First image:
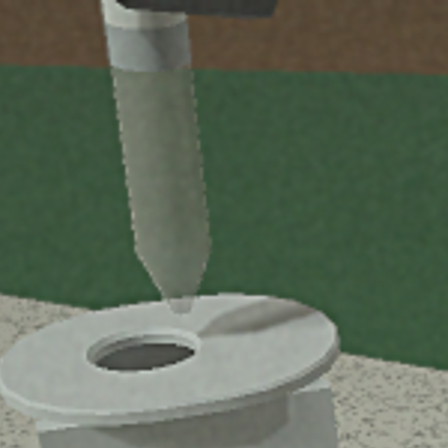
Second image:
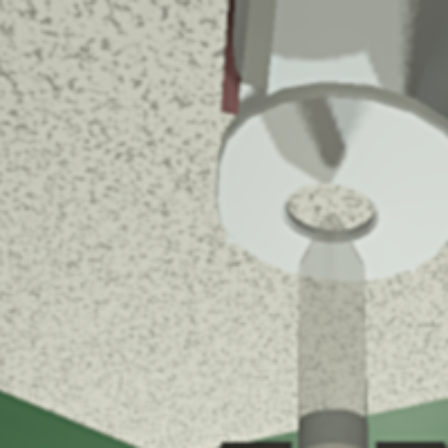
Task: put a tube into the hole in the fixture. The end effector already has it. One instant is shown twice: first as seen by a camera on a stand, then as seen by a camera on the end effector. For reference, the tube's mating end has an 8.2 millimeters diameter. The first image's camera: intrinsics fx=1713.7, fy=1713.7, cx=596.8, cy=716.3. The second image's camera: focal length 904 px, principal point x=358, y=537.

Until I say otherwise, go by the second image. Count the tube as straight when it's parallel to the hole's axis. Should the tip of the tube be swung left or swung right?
It should be swung right.
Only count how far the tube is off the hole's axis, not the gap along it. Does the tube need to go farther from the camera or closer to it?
Farther from the camera, by 4.9 mm.
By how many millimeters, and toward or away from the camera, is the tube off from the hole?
4.9 mm toward the camera.
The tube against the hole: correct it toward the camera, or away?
away
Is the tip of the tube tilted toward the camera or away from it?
away
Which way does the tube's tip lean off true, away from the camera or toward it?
Away
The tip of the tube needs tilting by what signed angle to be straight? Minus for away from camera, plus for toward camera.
+1.8°
